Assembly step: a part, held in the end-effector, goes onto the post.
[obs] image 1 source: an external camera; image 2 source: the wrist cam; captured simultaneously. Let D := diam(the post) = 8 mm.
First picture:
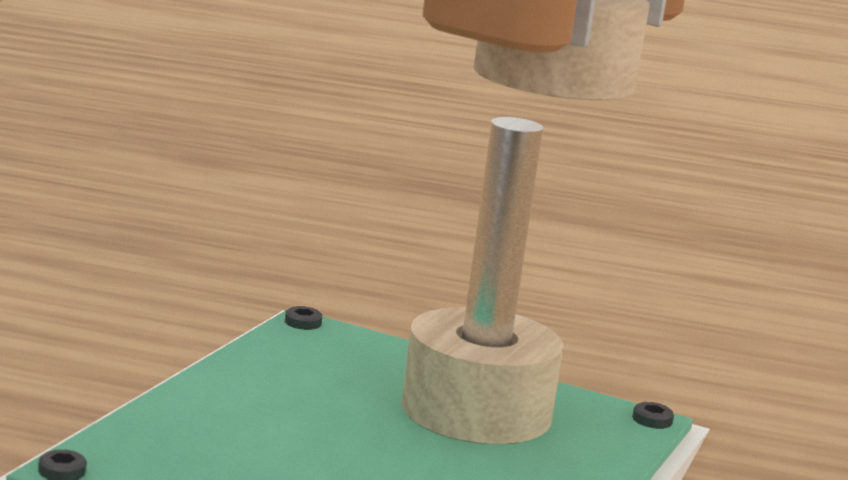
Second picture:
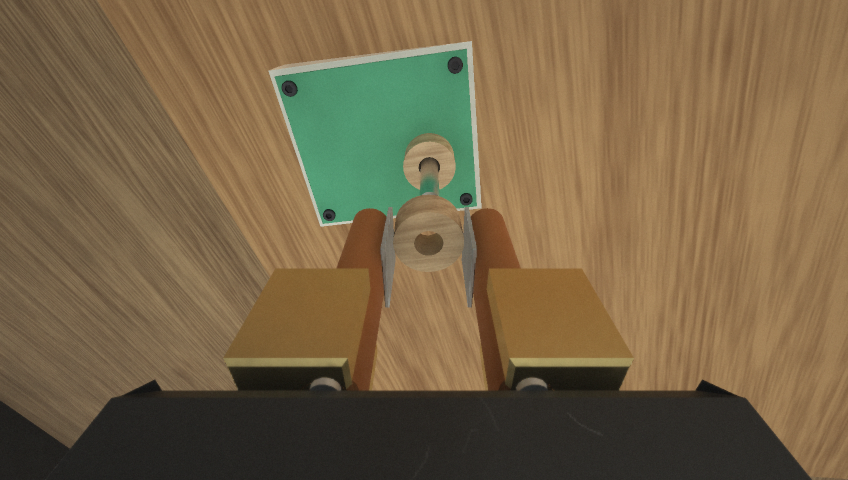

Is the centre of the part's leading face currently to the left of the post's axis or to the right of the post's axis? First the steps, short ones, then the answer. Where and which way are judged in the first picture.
Leading end at (553, 80), post at (517, 124)
Gap along the axis ≈ 8.3 mm
Pushed straight on, it lands at (545, 133)
Its miss has a component of 29.6 px to the right
Scale that way ≈ 6.58 px/mm
Offset = 29.6 / 6.58 = 4.5 mm
Answer: Right

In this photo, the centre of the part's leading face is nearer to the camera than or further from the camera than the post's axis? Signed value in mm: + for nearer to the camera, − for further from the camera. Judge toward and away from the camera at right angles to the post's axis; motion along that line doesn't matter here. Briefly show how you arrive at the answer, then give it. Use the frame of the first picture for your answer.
The first picture: leading end at (553, 80), post at (517, 124)
The second picture: leading end at (427, 223), post at (429, 201)
Let g be the gap along the axis, d the offset away from the first picture's camera, and s the offset to the right in the first picture
s ≈ 4.5 mm
In the first picture it looks 7.3 mm out along the axis: 0.97 g + 0.25 d = 7.3
In the second picture it looks -0.7 mm across the axis (right is positive): 0.9 d + 0.43 s = -0.7
Solving: g = 8.3 mm, d = -2.9 mm
Answer: 2.9

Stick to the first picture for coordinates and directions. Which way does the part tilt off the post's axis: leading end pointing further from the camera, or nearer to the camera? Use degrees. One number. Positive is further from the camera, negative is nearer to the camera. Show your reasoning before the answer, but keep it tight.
If it were straight, the part would be seen about 77° from end-on
It's seen about 79° from end-on
Its back end leans 79 - 77 = 2° further from the camera, so its leading end points nearer to the camera
Answer: -2
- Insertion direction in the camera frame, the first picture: [-0.12, 0.94, 0.31]
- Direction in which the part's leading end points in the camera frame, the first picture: [-0.13, 0.95, 0.29]
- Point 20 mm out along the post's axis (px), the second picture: (429, 227)
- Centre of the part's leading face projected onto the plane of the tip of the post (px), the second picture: (427, 213)
